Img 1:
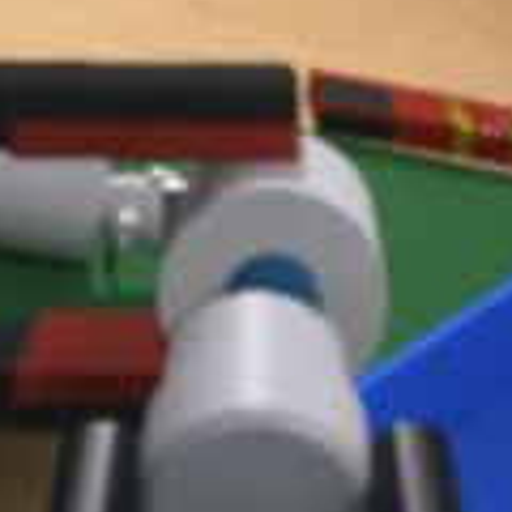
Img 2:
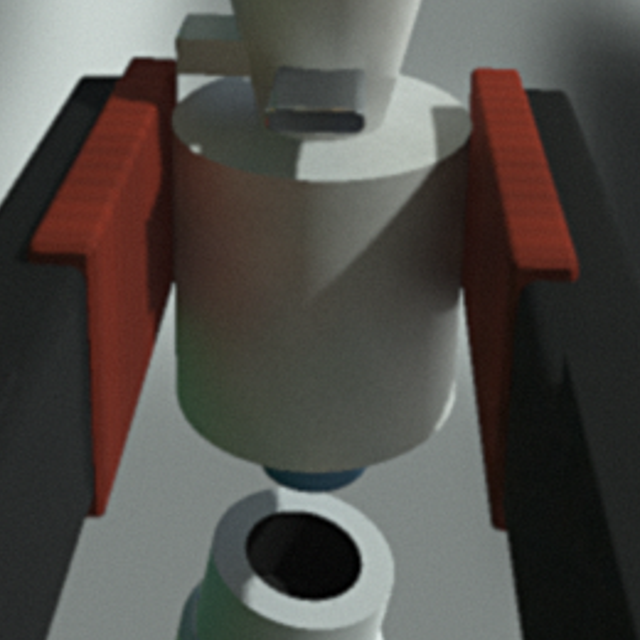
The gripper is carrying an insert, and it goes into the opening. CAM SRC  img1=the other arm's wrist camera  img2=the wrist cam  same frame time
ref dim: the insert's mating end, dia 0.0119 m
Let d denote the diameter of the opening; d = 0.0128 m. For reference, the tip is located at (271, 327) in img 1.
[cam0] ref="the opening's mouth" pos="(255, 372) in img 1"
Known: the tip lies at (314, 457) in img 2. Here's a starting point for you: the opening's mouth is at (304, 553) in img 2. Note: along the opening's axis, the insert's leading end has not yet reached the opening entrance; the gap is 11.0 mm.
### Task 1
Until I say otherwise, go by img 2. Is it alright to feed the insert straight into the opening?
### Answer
No. Tilt the insert's tail end 10.9° to the right, pivoting on its tip. Move the insert 1 mm to the right and 2 mm toward the viewer. Then slide it straight in.
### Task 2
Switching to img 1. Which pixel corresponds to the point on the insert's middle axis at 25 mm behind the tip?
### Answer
(274, 258)
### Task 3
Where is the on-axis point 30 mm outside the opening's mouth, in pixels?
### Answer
(255, 238)
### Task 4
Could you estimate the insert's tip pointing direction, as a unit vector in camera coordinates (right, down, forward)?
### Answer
[-0.03, 0.09, -1.00]
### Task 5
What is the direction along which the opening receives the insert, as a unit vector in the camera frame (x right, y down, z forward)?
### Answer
[0.00, 0.27, -0.96]
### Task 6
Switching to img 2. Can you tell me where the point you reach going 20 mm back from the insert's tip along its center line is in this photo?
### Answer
(318, 289)
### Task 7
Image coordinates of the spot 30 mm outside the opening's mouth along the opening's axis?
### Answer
(365, 317)
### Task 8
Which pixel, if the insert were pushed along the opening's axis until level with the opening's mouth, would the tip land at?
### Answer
(293, 539)
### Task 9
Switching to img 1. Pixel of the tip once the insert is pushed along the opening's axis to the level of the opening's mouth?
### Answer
(272, 382)
